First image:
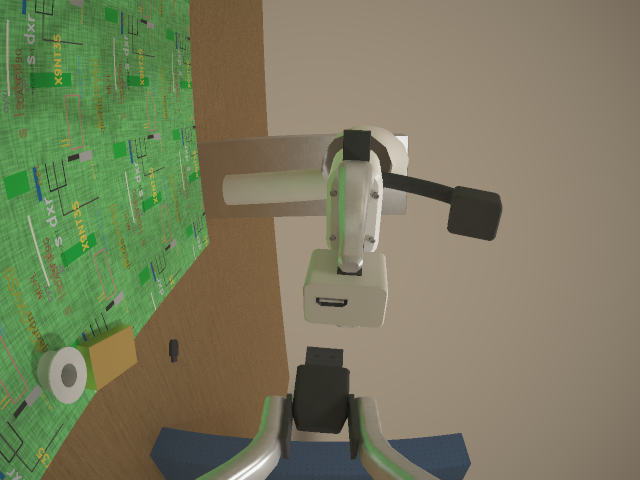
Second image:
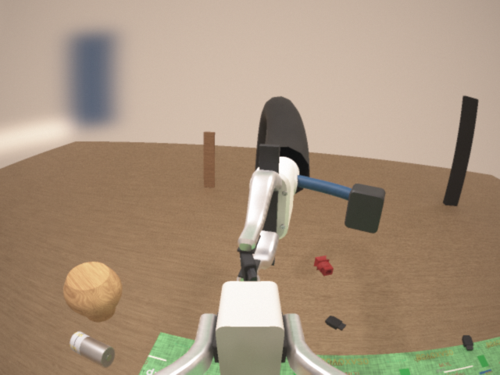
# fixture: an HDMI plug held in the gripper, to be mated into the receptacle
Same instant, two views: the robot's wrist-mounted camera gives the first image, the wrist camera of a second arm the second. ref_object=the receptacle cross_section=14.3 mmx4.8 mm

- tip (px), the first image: [324, 350]
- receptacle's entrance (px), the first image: [331, 302]
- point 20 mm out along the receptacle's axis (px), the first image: [327, 333]
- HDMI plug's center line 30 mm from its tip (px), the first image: [319, 422]
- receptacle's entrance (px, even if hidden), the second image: [254, 321]
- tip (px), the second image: [254, 286]
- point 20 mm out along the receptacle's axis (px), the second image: [254, 296]
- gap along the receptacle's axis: 29.5 mm
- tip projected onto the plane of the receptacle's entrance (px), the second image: [254, 321]
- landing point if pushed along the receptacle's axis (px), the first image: [331, 302]

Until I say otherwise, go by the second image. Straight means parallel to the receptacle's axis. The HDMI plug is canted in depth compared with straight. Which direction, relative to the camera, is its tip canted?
Away from the camera

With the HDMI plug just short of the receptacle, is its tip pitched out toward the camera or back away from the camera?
Back away from the camera

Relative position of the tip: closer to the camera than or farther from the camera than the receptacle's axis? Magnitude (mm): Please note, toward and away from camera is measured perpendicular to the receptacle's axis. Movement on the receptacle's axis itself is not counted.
0.0 mm

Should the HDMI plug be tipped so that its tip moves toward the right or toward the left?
Its tip should move toward the left.

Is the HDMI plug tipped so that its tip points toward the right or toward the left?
Its tip points toward the right.

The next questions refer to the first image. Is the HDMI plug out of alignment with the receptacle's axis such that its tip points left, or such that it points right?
left

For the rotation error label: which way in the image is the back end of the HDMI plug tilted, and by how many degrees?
Right, 3°
